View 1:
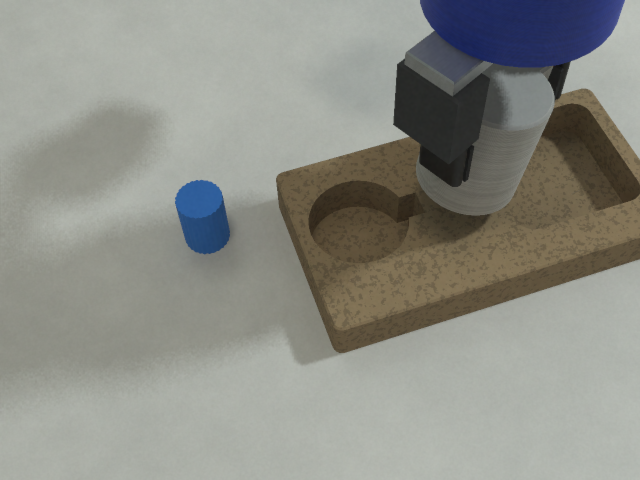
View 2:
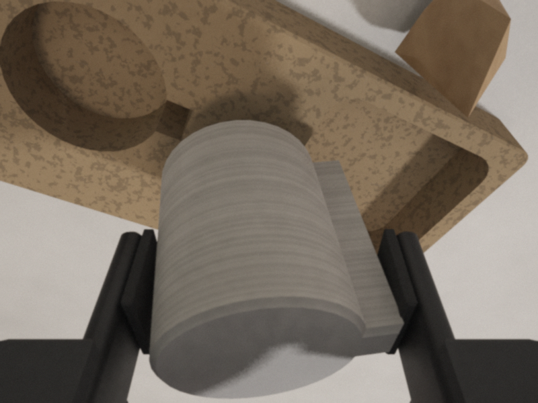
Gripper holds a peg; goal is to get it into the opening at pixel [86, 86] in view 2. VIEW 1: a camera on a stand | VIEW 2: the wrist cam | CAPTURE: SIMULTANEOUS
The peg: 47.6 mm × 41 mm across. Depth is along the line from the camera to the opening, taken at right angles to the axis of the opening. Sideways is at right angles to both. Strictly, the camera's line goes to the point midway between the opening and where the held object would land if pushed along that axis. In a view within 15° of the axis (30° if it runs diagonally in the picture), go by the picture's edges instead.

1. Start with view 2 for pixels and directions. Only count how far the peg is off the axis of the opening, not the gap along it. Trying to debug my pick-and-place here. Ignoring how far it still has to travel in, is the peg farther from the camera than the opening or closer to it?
Farther
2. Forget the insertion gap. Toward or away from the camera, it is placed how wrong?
Too far away from the camera
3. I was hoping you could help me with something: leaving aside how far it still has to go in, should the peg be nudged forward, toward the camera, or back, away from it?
forward
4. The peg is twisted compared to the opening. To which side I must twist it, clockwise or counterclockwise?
Clockwise
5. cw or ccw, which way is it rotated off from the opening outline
ccw
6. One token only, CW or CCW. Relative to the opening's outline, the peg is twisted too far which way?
CCW
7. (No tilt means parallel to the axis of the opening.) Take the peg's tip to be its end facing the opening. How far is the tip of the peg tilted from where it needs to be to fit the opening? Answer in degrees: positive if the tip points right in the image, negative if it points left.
-8.6°
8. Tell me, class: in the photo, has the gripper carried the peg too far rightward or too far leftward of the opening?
It has carried it too far rightward.
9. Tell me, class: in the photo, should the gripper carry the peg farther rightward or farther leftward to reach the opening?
It should carry it farther leftward.
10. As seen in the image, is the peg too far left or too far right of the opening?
Too far right
